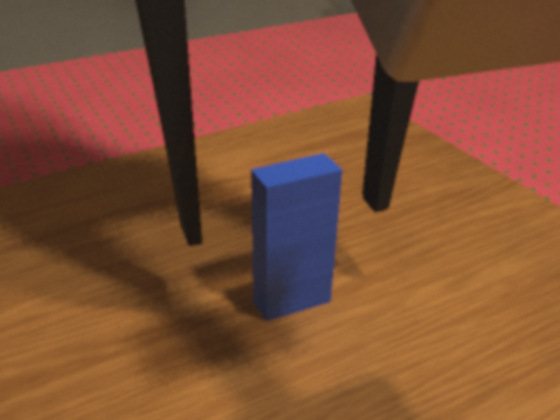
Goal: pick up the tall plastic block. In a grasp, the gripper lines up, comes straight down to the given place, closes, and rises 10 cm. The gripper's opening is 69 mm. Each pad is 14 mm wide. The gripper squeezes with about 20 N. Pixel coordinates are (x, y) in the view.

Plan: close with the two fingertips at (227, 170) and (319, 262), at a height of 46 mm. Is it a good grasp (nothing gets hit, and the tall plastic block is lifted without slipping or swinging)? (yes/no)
yes
